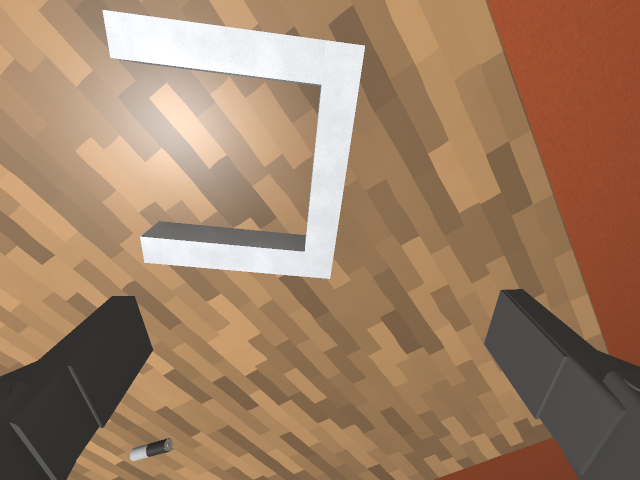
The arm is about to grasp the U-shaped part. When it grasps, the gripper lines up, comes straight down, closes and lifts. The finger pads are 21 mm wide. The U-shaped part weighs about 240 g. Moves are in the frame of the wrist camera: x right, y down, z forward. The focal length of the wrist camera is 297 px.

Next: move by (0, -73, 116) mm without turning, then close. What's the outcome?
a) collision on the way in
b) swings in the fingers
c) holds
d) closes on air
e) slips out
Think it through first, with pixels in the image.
Open fingertips: (243, 172) and (396, 170)
Their height above the table: 21 mm
Way in: clear.
The fingers overlap it by 9 mm from their tips.
Width at the pads: 24 mm
Once gripped, the pads press on it head-on.
Weight: about 240 g
Center of mass: (267, 168), 43 mm horizontally from the middle of where it's gripped
The pads can hold that.
Answer: c

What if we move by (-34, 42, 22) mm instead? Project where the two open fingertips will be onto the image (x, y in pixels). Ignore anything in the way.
(88, 418) and (369, 412)

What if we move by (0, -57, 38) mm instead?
(196, 168) and (440, 165)

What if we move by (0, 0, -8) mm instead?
(127, 332) and (508, 325)
